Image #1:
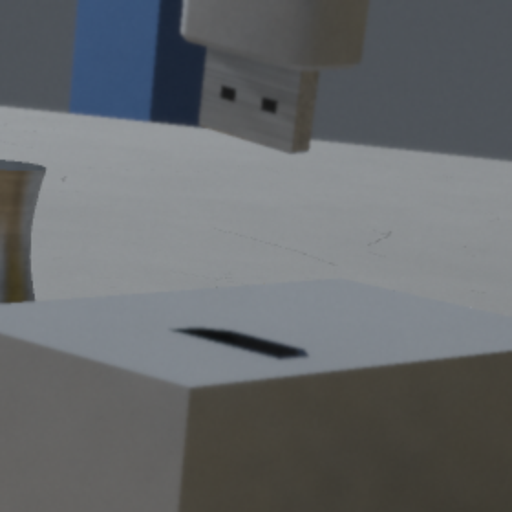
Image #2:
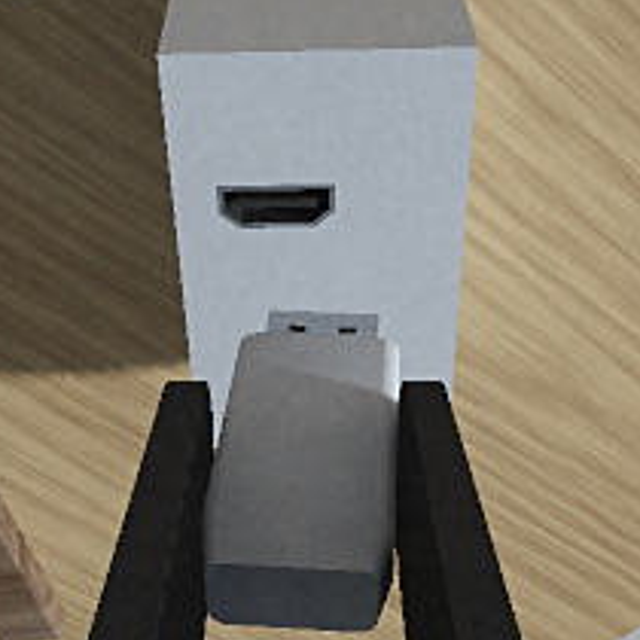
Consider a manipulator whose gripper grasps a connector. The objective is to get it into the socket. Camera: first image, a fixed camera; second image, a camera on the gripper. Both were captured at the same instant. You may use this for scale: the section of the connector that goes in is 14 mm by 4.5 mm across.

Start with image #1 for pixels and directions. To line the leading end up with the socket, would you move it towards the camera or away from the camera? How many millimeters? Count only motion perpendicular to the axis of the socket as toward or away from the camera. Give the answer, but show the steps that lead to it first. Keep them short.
Image #1: leading end at (258, 138), socket at (245, 342)
Image #2: leading end at (324, 325), socket at (276, 206)
Let g be the gap along the axis, d the offset away from image #1's camera, and s the offset to the right in image #1
s ≈ -0.7 mm
In image #1 it looks 21.4 mm out along the axis: 0.98 g + 0.18 d = 21.4
In image #2 it looks 6.6 mm across the axis (right is positive): 0.72 d - 0.69 s = 6.6
Solving: g = 20.3 mm, d = 8.5 mm
So: 8.5 mm towards
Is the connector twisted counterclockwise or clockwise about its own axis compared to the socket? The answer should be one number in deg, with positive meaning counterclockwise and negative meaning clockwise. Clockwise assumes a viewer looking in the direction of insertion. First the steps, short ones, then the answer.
Across its leading end, its midline runs from (213, 125) to (305, 153)
Matched to the socket, that would run from (212, 125) to (307, 153)
So it's rolled about 1° clockwise
So: -1
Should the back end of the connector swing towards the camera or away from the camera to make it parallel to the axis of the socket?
away
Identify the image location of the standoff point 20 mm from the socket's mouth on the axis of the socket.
(264, 149)
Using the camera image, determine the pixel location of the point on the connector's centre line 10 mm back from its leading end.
(270, 43)
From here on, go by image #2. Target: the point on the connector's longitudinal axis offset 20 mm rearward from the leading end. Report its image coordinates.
(312, 422)
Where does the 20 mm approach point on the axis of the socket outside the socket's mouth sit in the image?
(274, 289)
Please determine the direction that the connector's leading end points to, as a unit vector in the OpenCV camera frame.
[0.08, -0.58, 0.81]
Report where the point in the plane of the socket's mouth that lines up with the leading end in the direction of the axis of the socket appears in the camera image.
(321, 239)
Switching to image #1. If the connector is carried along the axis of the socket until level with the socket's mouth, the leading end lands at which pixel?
(239, 328)
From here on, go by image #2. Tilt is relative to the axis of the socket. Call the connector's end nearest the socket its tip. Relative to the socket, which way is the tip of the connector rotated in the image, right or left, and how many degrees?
Right, 5 degrees
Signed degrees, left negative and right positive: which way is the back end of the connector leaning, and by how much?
-5°
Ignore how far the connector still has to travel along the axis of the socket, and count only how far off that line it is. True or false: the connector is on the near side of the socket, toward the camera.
False
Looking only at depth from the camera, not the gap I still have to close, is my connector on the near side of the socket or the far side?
It's on the far side.
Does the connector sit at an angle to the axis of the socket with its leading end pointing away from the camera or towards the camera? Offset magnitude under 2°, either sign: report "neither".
away
